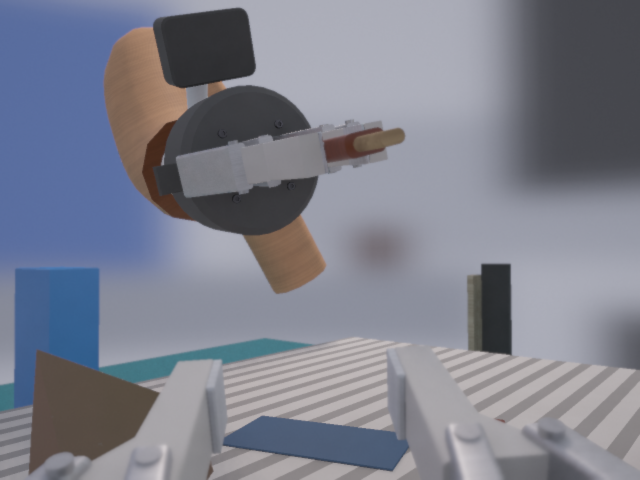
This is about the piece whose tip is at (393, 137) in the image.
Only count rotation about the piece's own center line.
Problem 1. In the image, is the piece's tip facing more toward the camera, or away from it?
toward
